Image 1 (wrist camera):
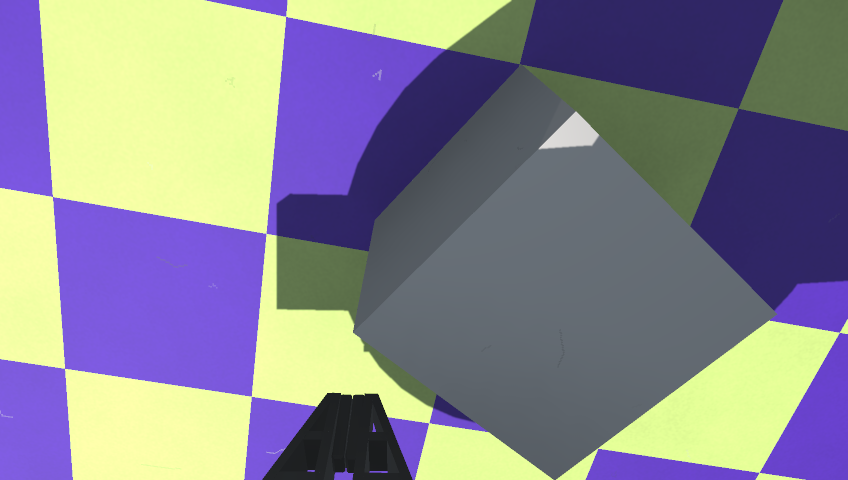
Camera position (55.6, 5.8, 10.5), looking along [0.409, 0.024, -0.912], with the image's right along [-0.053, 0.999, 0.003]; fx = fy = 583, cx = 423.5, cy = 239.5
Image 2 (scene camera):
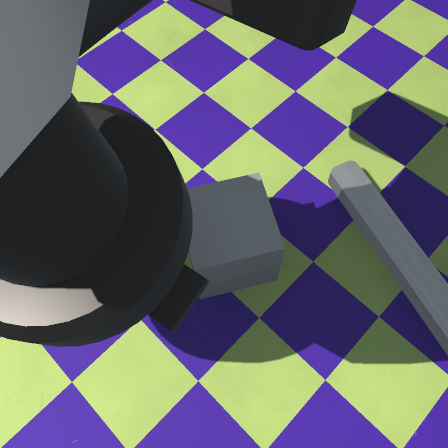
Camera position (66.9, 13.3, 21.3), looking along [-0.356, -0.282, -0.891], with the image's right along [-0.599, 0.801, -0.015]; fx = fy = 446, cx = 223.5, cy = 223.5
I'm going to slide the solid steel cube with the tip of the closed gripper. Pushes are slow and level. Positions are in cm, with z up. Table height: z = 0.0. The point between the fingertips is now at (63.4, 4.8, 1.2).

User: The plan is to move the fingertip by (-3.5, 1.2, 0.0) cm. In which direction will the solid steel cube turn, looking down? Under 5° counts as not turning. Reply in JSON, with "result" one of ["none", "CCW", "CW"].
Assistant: {"result": "CW"}
